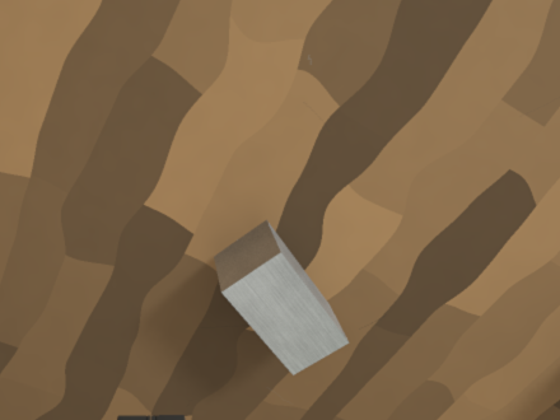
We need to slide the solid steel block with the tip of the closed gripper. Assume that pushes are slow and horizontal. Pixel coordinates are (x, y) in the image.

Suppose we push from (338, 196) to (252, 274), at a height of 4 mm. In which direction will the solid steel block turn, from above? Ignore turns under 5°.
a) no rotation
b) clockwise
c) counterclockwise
c
